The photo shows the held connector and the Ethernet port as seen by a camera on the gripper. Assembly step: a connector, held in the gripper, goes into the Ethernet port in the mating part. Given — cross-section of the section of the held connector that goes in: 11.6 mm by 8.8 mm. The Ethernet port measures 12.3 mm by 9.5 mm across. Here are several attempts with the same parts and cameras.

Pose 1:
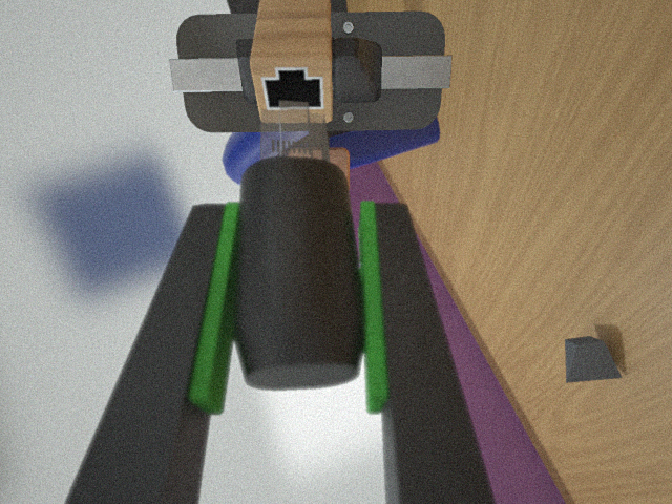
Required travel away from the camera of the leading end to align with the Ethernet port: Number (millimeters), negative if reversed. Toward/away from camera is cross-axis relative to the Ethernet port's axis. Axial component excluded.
6.8
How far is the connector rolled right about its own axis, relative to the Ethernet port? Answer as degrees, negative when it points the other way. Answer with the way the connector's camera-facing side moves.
9
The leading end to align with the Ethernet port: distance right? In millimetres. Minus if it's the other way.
-0.1
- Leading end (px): (292, 125)

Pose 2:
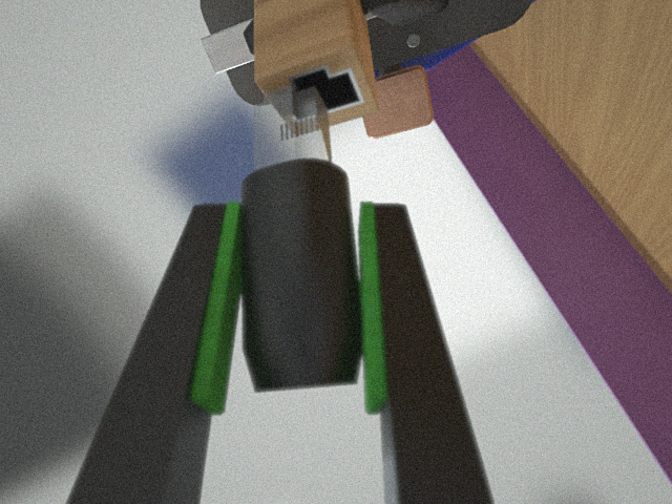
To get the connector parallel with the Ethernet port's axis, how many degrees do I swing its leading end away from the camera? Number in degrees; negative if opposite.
2
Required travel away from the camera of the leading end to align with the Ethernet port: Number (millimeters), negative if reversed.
-1.6
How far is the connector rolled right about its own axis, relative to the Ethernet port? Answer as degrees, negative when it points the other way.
0
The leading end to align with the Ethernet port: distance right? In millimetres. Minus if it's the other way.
5.4
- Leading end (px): (291, 106)

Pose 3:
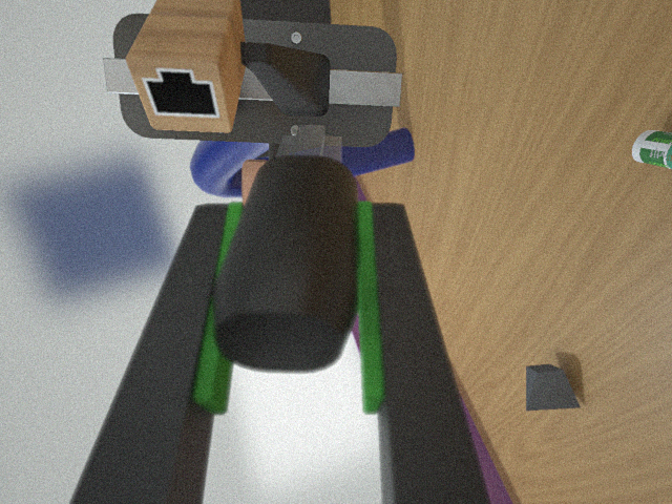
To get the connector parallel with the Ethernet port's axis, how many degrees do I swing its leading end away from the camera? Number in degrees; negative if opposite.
-13
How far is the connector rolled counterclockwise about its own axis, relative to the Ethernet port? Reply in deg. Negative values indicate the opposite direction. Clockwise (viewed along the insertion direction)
3
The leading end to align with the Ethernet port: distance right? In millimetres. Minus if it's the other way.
-27.0
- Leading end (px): (313, 150)

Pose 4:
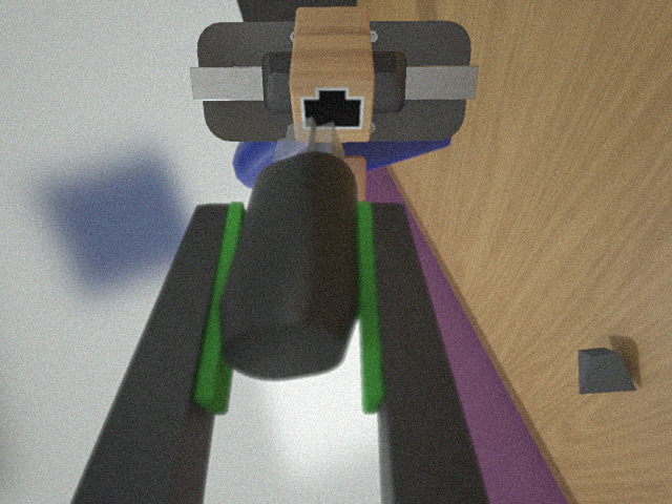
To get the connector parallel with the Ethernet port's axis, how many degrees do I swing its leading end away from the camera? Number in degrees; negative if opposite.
-13
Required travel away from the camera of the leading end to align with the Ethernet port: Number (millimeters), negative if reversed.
1.9
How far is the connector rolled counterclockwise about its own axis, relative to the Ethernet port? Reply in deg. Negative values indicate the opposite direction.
20
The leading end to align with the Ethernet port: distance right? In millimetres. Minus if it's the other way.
4.3
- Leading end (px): (311, 144)

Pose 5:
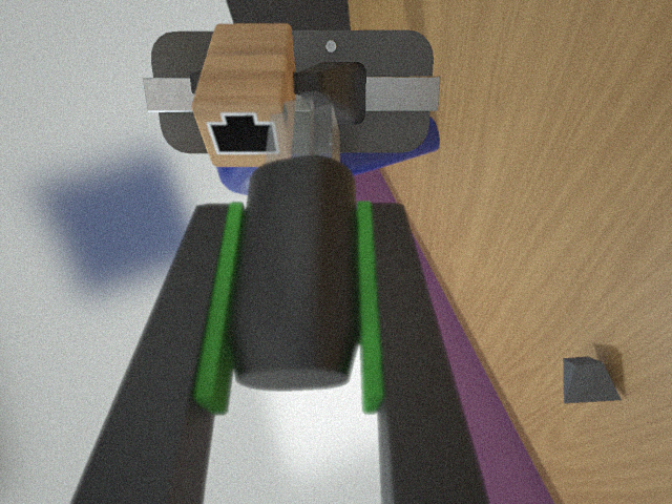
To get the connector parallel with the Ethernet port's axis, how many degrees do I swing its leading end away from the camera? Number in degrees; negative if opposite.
2
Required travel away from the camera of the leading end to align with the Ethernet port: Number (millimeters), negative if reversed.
9.5
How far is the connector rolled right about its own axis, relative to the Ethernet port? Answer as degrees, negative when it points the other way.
-12
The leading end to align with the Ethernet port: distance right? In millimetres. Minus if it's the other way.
-11.4
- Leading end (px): (305, 122)

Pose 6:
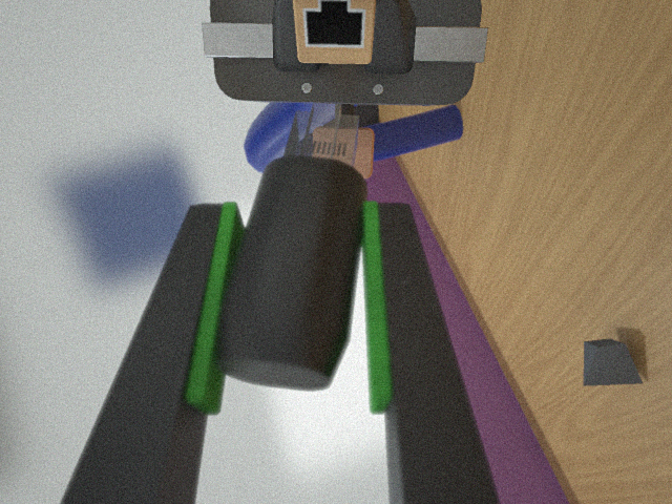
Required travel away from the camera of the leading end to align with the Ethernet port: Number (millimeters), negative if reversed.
-3.1
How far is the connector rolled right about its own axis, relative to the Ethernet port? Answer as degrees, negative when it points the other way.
0
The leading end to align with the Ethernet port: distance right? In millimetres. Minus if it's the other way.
-0.2
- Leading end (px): (327, 126)

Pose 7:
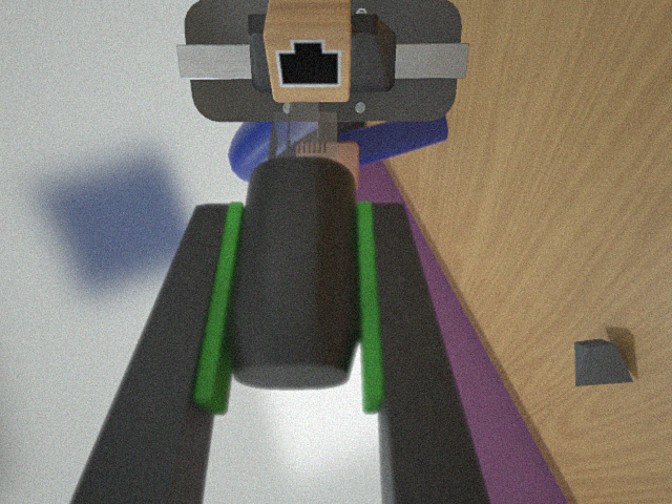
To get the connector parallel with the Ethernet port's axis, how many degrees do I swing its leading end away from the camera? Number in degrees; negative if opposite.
0
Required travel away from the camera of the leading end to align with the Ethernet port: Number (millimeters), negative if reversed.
0.0
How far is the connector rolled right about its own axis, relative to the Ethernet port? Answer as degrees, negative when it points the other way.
0
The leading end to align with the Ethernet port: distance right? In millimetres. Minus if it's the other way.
0.0
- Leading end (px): (306, 125)

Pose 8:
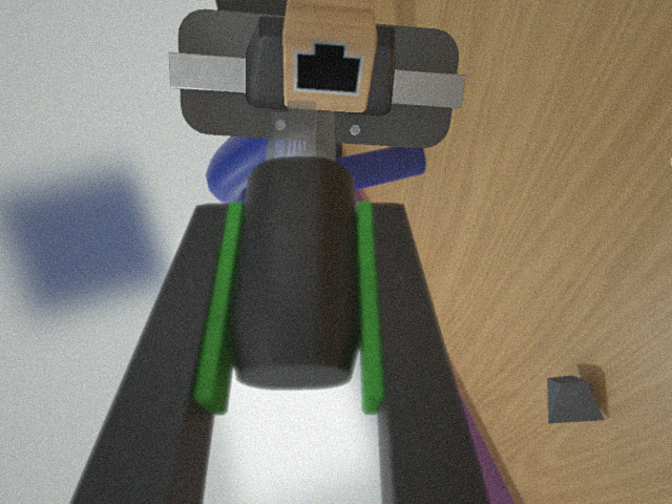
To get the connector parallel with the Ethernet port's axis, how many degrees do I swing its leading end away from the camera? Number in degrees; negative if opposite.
4
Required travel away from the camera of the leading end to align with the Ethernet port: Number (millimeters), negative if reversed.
-4.0
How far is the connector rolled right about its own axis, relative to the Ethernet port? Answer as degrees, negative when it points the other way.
-5
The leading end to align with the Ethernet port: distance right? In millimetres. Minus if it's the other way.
4.3
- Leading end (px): (303, 125)
